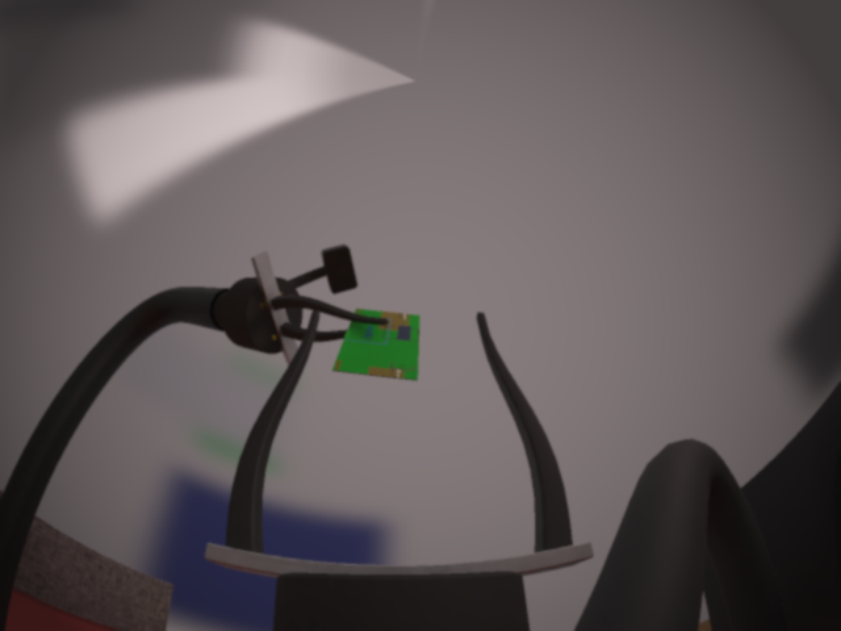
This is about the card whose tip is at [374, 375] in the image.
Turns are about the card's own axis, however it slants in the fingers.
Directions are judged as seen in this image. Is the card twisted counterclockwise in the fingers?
No
